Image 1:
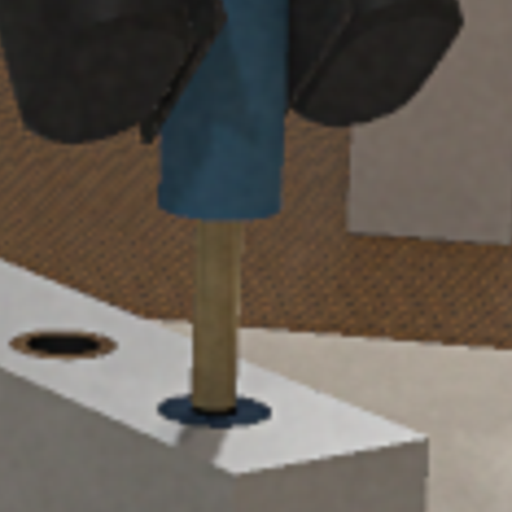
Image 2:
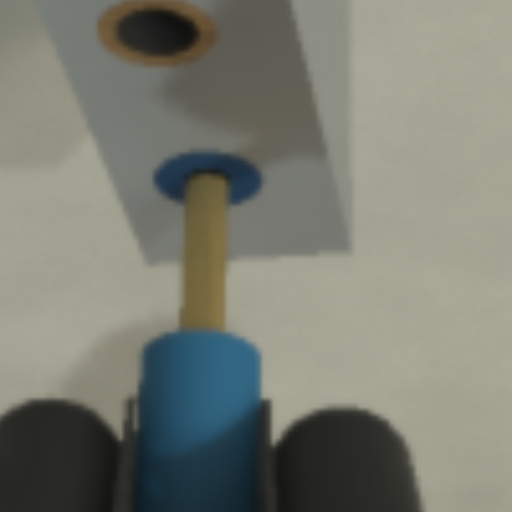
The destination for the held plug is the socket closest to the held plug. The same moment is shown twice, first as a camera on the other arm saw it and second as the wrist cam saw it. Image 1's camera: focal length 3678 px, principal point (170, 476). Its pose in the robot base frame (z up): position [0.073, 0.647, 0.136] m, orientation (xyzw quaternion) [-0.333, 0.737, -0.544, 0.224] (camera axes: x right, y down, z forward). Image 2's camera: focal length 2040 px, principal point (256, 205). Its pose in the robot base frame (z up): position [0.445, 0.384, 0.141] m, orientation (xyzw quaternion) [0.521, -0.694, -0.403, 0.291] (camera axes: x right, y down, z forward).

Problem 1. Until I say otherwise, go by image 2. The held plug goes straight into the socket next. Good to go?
Yes. It's lined up and straight, so slide it straight in.
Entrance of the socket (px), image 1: (214, 410)
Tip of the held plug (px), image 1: (213, 408)
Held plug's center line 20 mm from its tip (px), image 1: (220, 183)
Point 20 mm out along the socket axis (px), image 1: (222, 185)
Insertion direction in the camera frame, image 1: [-0.03, 0.95, 0.31]
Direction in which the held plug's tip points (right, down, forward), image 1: [-0.03, 0.95, 0.31]
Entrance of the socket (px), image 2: (208, 180)
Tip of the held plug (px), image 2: (207, 180)
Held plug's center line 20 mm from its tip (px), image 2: (200, 377)
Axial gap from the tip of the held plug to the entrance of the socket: 0.2 mm
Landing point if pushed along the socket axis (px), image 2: (207, 179)
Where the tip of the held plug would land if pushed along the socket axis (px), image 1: (213, 410)
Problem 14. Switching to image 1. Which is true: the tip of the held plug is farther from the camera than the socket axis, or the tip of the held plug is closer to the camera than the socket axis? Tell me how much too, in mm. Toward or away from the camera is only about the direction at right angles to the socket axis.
0.1 mm farther
